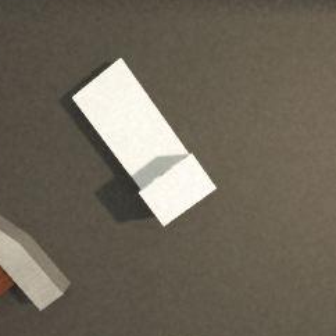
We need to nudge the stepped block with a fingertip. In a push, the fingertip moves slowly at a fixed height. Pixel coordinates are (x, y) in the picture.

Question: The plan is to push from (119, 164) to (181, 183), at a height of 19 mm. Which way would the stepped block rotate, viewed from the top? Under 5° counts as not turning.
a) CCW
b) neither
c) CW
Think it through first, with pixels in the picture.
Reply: In the picture, it goes mostly right.
The center of mass is at (153, 156).
The push's line passes below the center of mass.
Pushing right, below the center of mass, turns it counterclockwise.
Answer: a
